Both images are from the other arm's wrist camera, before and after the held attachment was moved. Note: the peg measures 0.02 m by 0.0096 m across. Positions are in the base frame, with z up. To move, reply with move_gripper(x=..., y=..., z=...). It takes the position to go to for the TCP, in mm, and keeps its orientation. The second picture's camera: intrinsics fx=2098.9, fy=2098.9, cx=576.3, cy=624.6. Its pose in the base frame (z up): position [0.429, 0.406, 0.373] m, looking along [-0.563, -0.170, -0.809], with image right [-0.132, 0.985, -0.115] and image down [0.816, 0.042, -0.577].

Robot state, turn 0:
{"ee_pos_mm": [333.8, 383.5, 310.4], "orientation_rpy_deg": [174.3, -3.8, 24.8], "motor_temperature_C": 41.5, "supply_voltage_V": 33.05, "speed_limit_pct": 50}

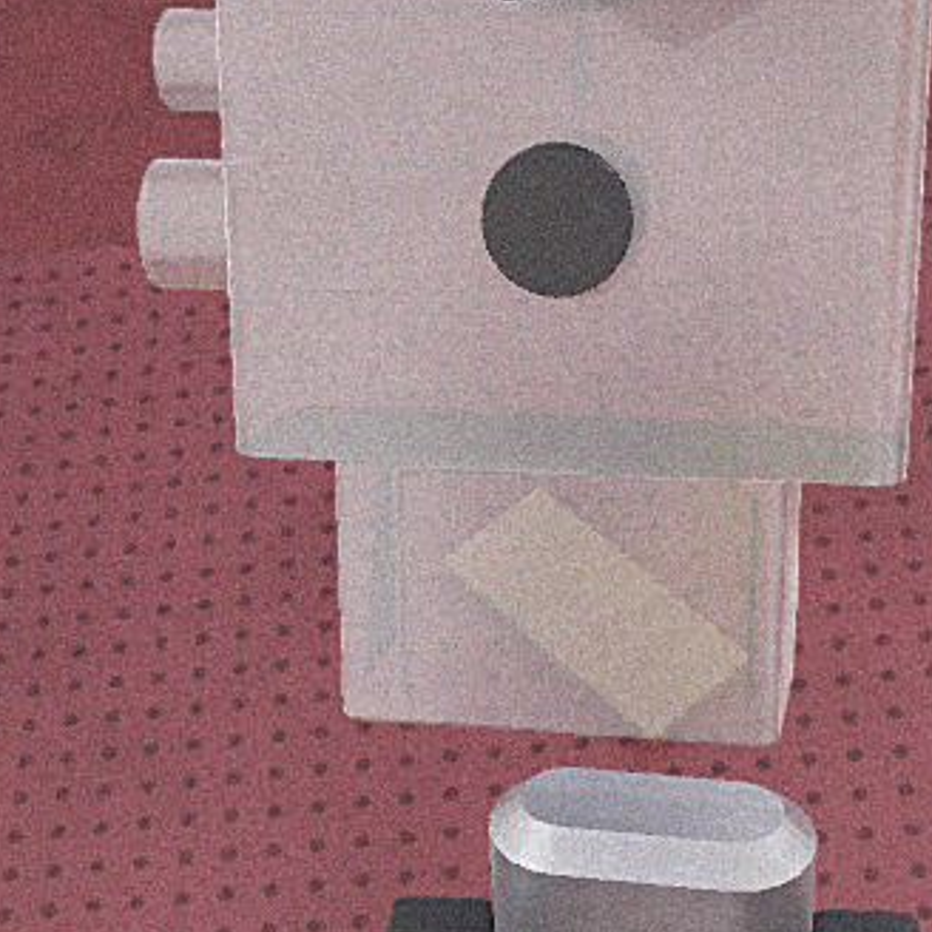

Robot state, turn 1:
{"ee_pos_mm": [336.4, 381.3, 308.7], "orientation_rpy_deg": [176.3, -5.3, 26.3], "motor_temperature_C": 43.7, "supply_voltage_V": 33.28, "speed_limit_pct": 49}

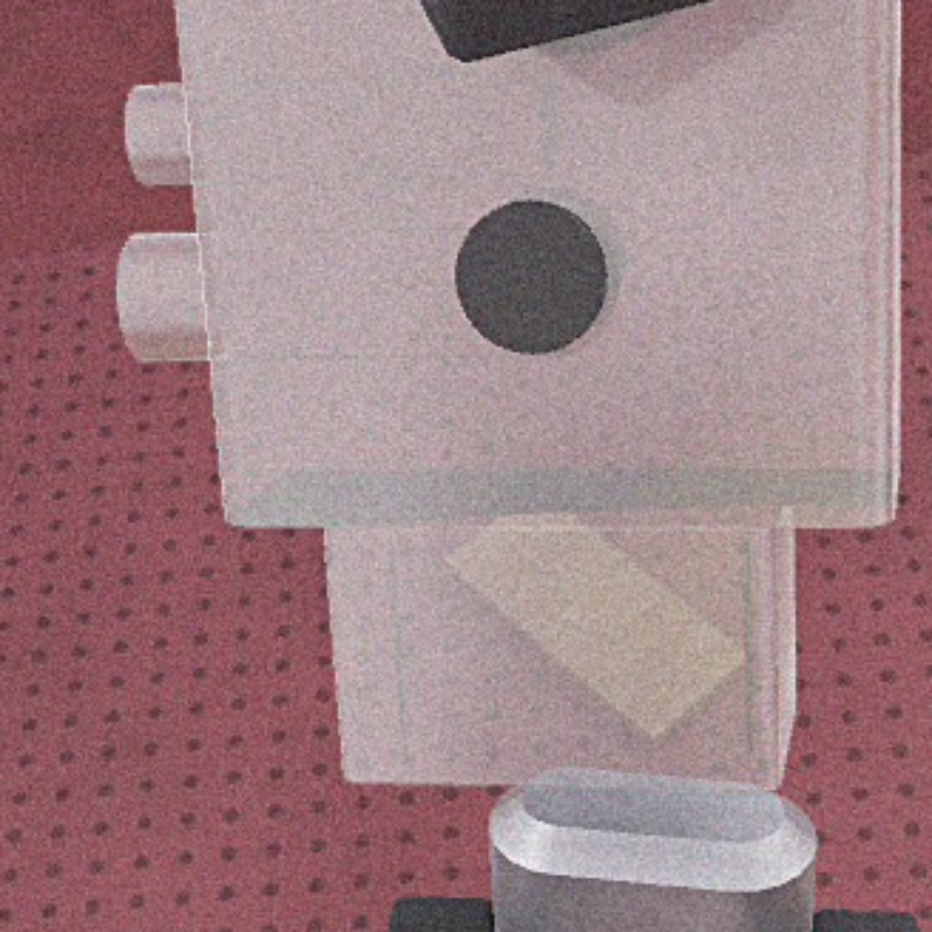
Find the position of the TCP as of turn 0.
[333.8, 383.5, 310.4]

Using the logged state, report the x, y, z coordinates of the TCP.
[336.4, 381.3, 308.7]
